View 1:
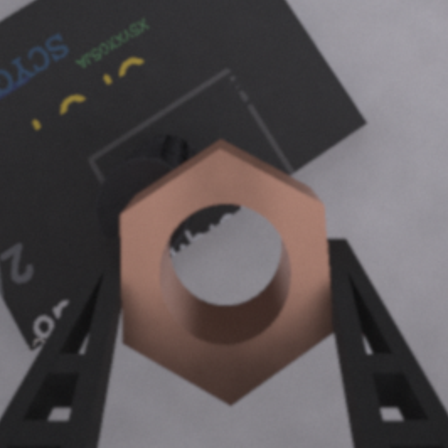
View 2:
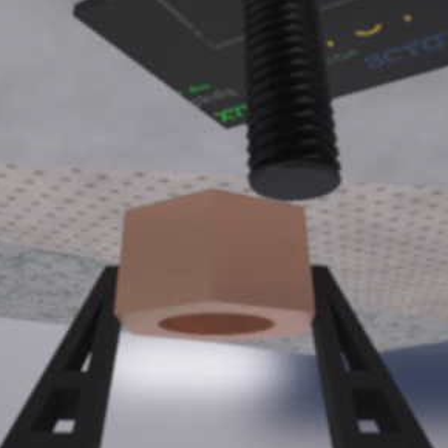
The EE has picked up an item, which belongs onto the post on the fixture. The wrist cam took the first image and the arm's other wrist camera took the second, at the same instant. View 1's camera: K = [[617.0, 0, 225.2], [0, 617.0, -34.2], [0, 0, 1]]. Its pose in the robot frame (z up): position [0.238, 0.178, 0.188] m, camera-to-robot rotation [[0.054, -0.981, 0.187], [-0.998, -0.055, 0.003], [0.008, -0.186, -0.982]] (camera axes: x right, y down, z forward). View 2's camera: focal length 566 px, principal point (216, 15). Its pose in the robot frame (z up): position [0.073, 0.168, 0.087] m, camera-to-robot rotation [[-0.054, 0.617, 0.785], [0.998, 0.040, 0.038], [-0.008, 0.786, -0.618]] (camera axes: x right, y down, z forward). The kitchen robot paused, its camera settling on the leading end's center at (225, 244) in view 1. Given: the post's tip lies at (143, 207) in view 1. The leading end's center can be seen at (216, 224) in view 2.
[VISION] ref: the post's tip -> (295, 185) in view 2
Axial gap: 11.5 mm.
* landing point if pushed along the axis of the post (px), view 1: (225, 231)
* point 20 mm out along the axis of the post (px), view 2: (301, 271)
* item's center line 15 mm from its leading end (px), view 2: (216, 296)

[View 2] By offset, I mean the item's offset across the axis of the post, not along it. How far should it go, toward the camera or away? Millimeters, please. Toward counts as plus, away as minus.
-7 mm
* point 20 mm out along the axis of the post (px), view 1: (131, 226)
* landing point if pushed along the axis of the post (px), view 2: (216, 176)
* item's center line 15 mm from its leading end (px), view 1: (225, 264)
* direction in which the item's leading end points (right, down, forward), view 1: [0.00, 0.18, 0.98]

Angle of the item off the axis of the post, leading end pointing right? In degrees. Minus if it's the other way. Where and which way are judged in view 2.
0

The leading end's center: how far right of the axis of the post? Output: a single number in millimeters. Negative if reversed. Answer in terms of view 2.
-19

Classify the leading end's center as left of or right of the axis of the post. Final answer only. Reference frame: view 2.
left
